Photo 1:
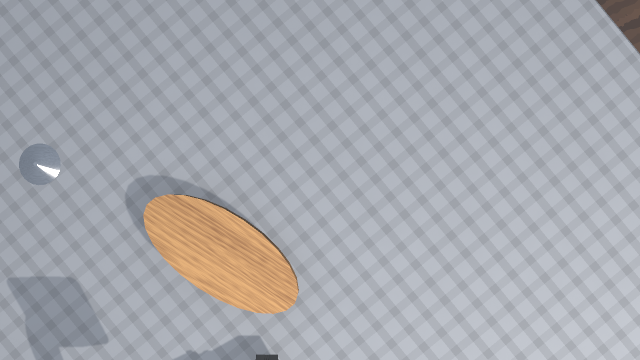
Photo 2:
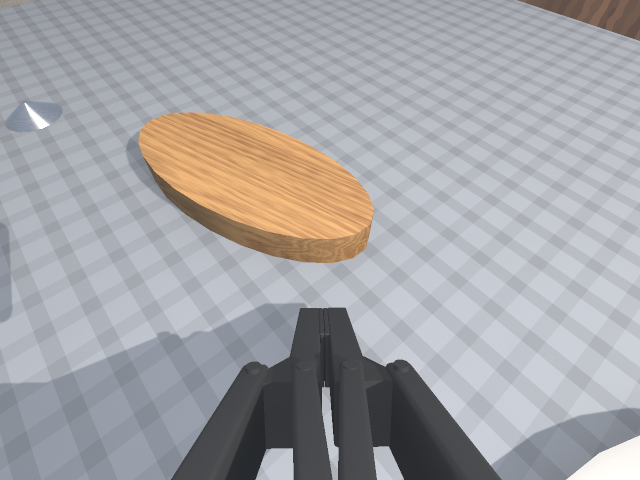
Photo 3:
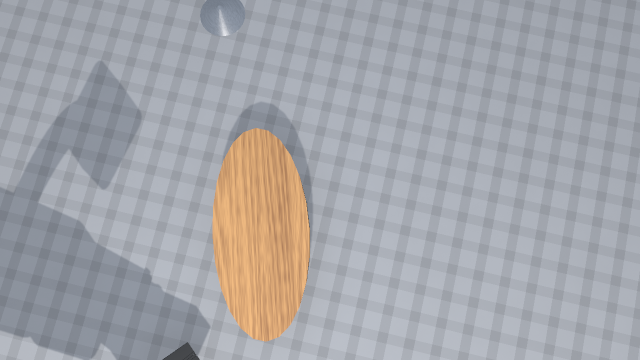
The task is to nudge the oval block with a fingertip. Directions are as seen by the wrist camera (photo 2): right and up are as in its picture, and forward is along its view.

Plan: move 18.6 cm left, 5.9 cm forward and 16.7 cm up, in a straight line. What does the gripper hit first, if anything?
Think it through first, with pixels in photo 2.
Path of the gripper's tip: (323, 331) to (15, 31)
Height above the table: 1.3 cm to 6.6 cm
Nothing is in the way.
Answer: Nothing
